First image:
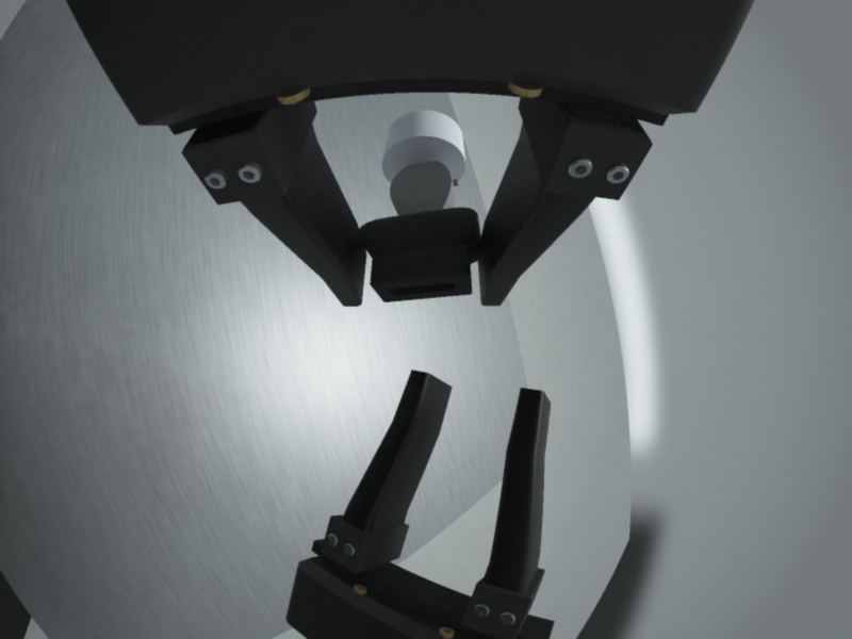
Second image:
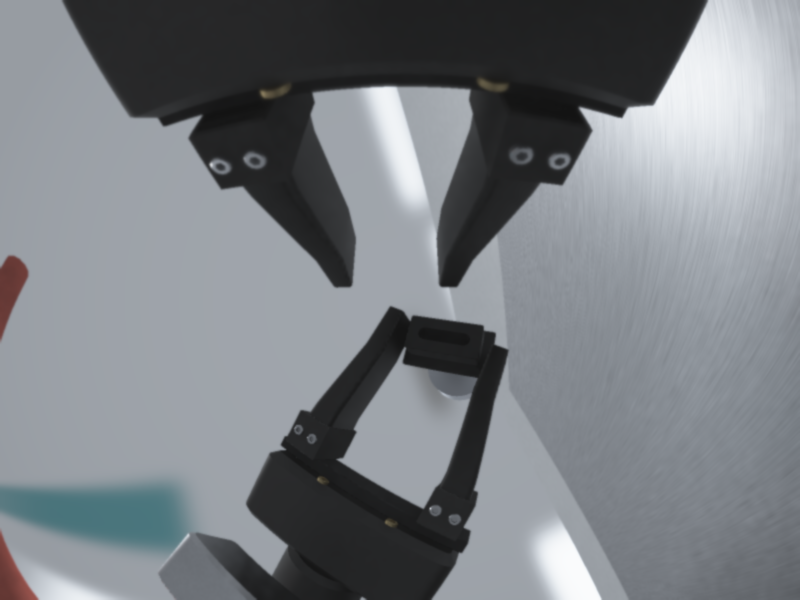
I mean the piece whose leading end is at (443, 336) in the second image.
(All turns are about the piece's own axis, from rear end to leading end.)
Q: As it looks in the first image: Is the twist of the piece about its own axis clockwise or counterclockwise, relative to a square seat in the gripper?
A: counterclockwise
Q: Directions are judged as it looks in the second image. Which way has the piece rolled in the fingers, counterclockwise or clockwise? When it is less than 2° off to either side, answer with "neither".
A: counterclockwise
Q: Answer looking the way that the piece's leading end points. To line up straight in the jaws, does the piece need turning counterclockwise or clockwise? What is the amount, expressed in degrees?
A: counterclockwise, 12.0°
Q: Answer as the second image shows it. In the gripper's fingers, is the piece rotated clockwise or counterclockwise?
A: counterclockwise
